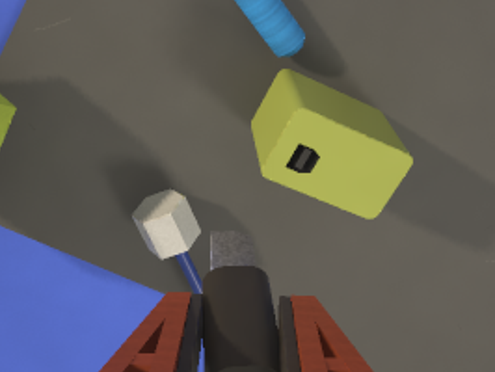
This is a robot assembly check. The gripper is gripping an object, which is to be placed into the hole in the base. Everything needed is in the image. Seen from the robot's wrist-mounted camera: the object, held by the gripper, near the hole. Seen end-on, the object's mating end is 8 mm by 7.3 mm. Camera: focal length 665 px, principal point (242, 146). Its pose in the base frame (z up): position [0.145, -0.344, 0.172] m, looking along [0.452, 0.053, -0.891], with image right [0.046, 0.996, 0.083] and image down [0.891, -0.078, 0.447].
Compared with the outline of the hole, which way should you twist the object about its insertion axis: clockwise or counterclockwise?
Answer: Twist it clockwise.
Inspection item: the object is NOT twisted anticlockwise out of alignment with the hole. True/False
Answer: False
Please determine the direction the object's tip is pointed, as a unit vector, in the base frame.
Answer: [-0.01, 0.01, -1.00]
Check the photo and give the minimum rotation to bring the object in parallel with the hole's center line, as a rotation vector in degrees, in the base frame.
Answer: [0, -1, 0]
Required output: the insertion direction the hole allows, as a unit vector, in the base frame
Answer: [0.00, 0.00, -1.00]
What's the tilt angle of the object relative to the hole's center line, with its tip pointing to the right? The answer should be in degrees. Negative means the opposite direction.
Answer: +0.6
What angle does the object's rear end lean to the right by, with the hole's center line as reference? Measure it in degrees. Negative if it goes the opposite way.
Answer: -0.6
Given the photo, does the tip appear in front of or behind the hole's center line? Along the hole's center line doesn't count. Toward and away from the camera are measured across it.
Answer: In front
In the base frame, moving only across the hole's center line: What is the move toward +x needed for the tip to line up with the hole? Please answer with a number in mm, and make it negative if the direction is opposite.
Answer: +19
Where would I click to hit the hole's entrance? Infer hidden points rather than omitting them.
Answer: (303, 160)
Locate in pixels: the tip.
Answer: (230, 248)
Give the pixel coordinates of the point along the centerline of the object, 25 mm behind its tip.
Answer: (241, 350)
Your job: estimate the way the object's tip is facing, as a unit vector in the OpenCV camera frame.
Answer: [-0.08, -0.46, 0.88]
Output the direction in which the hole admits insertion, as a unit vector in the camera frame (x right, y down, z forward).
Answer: [-0.08, -0.45, 0.89]
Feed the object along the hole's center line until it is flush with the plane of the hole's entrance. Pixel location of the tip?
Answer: (214, 105)
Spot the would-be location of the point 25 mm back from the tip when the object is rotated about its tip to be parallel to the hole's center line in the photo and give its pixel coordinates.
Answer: (242, 348)
